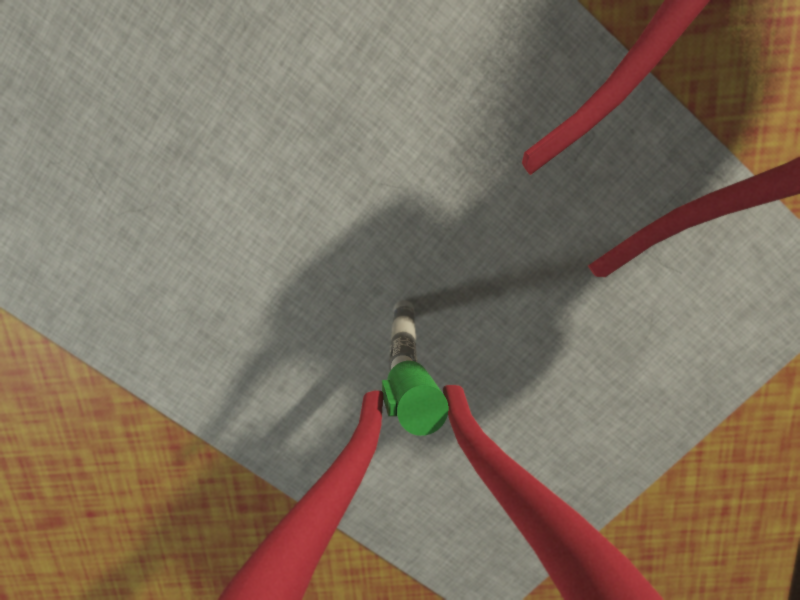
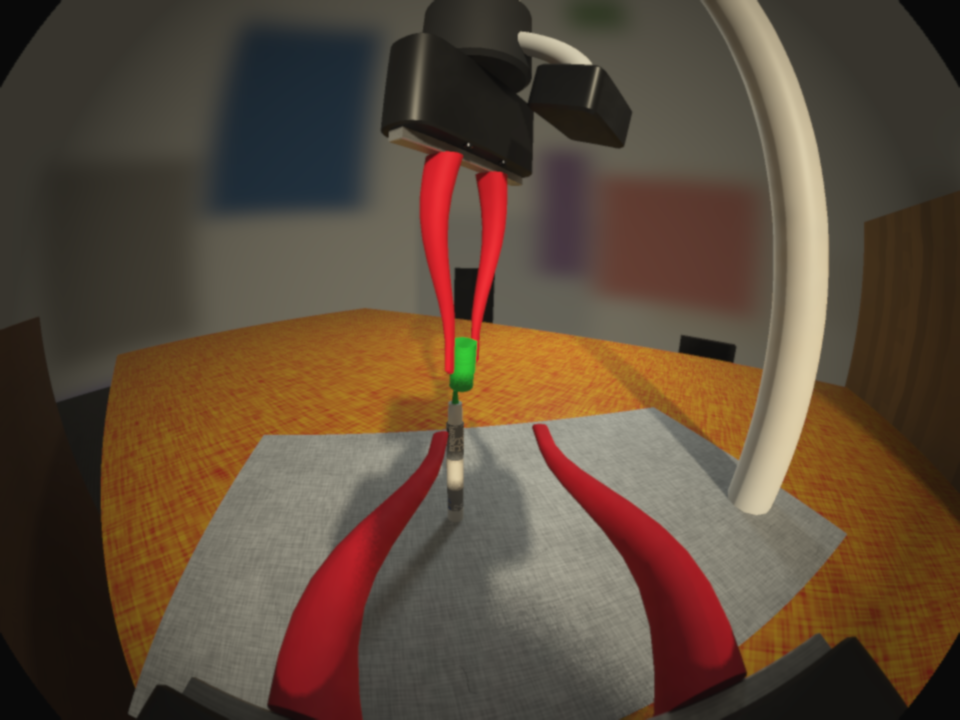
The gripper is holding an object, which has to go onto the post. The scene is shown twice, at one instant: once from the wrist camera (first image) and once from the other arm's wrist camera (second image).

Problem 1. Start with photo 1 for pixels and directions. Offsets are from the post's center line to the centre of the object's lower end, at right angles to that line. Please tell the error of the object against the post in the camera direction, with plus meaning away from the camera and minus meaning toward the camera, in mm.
-6.3 mm
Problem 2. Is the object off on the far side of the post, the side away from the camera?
No
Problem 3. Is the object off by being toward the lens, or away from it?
Toward the lens, 6.3 mm.
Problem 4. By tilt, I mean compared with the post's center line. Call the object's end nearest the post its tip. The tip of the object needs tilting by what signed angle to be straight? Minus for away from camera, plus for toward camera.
+9°
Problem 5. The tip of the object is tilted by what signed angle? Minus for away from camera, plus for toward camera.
-9°
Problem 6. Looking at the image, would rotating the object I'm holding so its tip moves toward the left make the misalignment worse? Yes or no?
Yes
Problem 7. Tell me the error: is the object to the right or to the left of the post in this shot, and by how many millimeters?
To the right, 1.9 millimeters
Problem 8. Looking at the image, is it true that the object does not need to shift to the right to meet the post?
Yes
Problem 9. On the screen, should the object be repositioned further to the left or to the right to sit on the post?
It should be repositioned further to the left.
